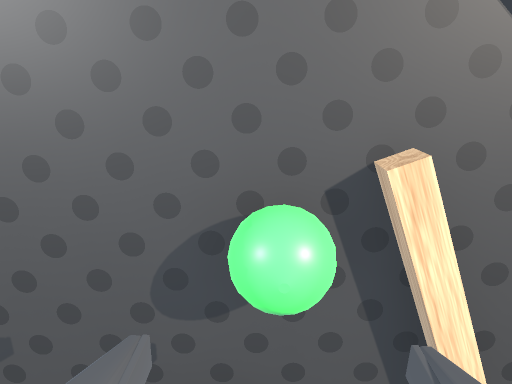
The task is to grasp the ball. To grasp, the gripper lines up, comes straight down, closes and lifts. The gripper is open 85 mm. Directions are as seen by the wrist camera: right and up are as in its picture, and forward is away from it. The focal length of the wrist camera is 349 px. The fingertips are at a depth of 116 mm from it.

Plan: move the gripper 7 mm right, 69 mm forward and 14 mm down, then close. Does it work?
No

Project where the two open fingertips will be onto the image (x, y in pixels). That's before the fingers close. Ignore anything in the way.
(202, 317) and (363, 323)
